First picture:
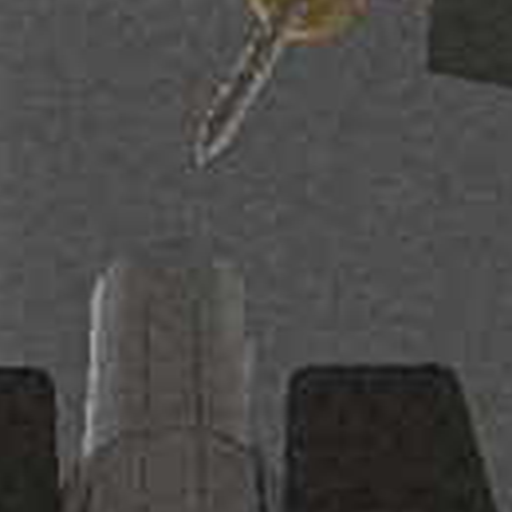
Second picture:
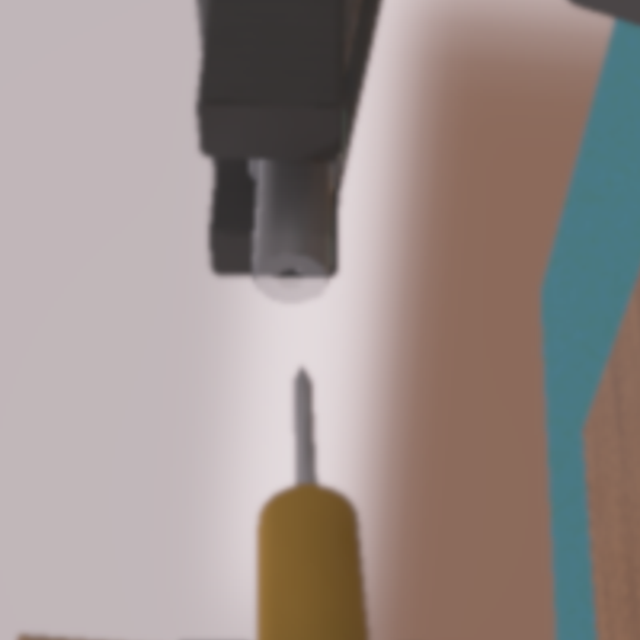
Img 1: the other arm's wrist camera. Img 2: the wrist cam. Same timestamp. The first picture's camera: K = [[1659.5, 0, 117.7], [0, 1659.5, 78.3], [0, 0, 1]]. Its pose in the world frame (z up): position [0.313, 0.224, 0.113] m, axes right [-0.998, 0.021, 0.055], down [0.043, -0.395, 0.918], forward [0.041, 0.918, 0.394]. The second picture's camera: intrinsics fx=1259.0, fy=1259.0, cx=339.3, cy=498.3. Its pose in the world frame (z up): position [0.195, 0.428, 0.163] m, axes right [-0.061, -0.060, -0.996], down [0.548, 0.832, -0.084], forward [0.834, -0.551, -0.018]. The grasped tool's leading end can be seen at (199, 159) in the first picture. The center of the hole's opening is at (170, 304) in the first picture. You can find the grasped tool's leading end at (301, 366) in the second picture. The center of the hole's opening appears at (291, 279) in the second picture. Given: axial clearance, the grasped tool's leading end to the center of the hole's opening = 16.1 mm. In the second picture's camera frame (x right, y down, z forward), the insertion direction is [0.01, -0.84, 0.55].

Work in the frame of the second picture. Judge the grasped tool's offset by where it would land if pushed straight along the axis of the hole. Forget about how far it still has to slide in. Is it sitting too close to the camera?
Yes

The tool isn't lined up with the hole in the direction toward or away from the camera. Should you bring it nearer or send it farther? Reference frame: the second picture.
Farther

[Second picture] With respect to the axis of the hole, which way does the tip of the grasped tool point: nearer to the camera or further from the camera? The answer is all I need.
further

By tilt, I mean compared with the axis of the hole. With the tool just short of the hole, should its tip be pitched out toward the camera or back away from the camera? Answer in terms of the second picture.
Out toward the camera

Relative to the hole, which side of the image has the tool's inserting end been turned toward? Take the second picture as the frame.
Left

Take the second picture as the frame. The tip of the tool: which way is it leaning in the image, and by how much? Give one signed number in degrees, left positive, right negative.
2.2°
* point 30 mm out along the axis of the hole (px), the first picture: (166, 96)
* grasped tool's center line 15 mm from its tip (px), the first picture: (255, 65)
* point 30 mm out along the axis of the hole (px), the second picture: (282, 473)
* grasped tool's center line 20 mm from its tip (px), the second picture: (305, 465)
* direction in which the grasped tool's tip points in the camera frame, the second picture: [-0.04, -0.61, 0.79]
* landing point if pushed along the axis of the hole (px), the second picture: (305, 267)
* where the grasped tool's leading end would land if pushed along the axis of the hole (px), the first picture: (206, 279)

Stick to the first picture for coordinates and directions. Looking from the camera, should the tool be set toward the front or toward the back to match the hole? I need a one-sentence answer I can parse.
It should be set toward the back.

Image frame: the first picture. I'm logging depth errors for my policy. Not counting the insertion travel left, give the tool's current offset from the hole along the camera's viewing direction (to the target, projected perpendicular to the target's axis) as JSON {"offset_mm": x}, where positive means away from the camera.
{"offset_mm": -2}
